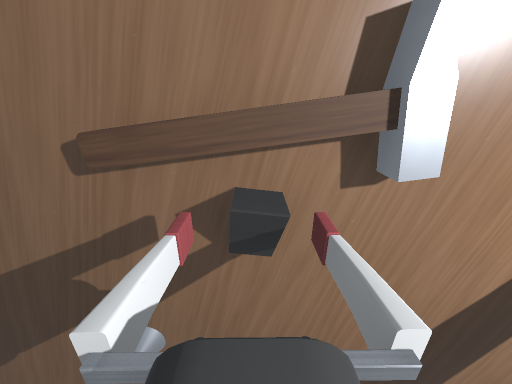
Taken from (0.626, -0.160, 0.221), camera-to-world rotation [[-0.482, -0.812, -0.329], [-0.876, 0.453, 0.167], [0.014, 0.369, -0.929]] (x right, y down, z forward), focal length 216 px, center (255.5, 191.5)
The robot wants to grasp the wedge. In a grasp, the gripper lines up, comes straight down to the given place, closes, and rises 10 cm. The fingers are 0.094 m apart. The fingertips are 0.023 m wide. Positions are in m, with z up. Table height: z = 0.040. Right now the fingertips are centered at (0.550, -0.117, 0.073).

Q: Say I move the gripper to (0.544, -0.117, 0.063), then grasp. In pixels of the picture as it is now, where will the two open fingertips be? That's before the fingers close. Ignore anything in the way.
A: (199, 225) and (312, 225)

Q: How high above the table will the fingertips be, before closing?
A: 0.023 m

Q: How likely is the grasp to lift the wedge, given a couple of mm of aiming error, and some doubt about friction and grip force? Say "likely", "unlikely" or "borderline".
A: likely

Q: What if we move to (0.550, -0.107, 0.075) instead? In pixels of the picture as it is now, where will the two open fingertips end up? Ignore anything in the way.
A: (181, 233) and (300, 232)

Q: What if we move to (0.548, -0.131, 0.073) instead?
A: (209, 220) and (330, 220)

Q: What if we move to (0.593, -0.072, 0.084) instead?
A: (100, 214) and (234, 214)
